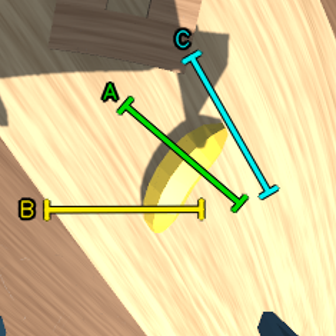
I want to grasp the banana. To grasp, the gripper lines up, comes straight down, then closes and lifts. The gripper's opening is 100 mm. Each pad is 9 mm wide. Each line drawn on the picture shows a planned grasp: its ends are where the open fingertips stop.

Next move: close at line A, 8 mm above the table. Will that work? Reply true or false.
true
